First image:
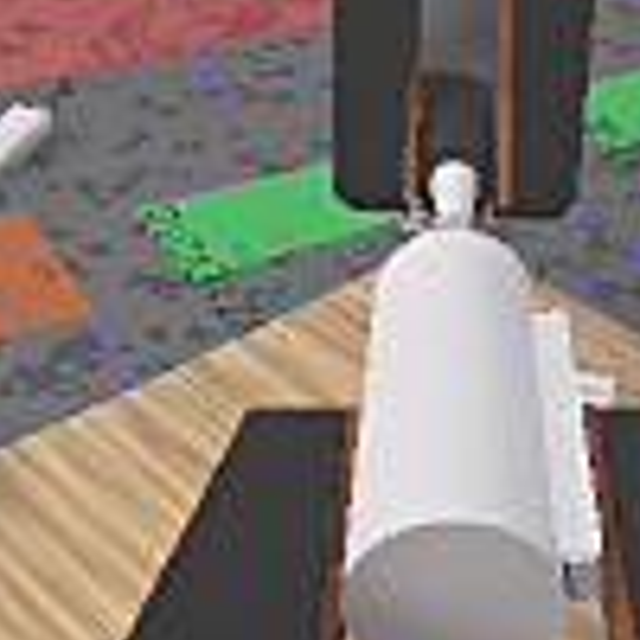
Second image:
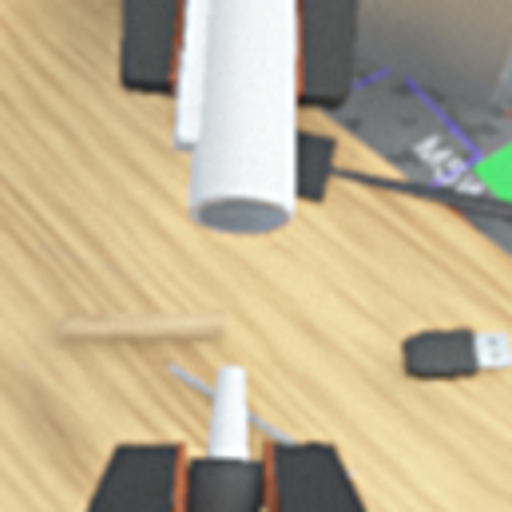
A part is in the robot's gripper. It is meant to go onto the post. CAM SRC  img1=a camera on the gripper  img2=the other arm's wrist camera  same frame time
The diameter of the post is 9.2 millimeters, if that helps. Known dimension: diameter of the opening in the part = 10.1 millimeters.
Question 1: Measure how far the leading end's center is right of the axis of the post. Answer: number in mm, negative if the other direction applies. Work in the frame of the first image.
-0.1
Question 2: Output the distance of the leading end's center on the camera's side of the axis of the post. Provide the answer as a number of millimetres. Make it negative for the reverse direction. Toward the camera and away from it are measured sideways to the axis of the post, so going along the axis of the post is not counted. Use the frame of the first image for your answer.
1.5
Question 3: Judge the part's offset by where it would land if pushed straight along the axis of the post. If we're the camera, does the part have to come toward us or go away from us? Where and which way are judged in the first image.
away from us
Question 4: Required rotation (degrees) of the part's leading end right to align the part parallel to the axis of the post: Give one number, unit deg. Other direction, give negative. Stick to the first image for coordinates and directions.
0
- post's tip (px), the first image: (454, 225)
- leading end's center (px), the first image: (454, 298)
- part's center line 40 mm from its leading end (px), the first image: (454, 603)
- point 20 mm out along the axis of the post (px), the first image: (454, 323)
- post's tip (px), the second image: (231, 370)
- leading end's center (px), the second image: (240, 217)
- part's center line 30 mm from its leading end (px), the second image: (248, 12)
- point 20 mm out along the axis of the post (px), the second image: (238, 209)
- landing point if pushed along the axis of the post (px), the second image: (233, 367)
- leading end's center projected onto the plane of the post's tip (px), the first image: (454, 211)
